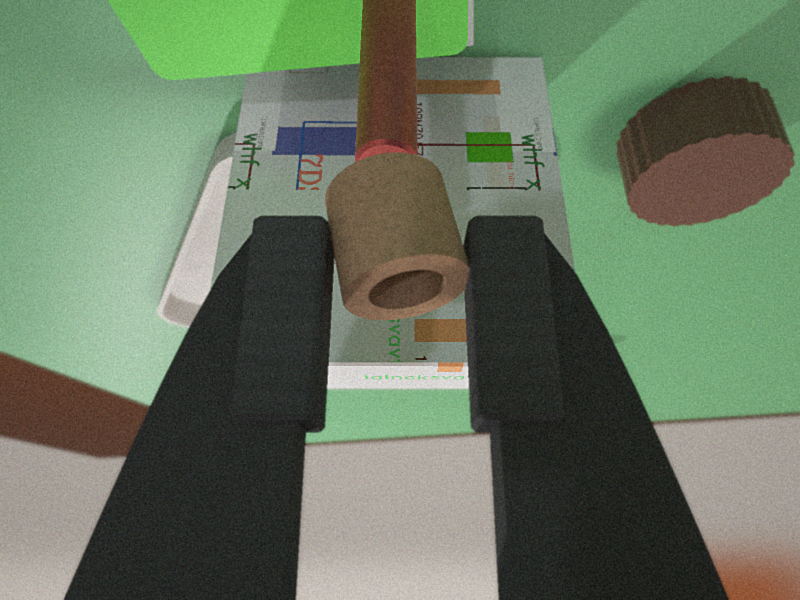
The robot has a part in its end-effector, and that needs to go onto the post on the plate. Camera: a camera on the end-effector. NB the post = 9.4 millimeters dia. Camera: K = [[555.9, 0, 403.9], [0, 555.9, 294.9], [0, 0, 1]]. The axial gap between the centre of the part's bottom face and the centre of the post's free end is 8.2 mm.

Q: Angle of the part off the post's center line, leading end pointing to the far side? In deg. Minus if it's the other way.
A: 1
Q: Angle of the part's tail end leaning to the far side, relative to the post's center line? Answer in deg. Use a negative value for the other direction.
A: -1
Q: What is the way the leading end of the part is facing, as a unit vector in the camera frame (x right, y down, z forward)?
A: [-0.20, -0.87, 0.44]
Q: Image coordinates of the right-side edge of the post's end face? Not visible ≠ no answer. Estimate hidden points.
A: (413, 164)
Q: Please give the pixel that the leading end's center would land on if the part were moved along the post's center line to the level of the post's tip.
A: (385, 144)
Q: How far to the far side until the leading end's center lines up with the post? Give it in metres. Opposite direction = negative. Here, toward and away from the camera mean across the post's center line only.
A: 0.004
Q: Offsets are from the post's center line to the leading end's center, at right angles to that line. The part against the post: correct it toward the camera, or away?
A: away
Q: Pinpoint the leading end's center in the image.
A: (384, 192)
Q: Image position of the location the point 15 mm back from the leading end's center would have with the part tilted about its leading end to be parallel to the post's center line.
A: (382, 292)
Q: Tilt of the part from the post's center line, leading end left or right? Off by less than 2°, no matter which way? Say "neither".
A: left
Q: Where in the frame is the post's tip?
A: (386, 163)
